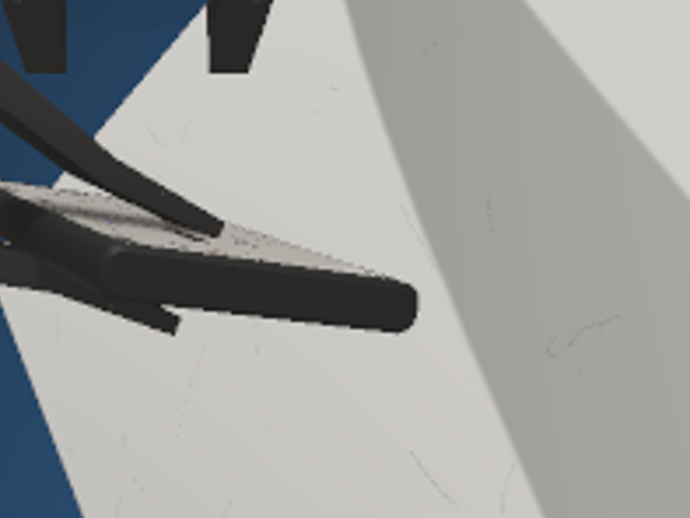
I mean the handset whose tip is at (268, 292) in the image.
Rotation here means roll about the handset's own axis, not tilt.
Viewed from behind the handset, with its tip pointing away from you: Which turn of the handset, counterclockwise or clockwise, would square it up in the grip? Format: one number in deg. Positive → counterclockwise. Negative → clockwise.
16

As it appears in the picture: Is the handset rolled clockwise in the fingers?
no

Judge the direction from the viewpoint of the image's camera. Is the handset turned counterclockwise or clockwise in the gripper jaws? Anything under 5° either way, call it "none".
counterclockwise
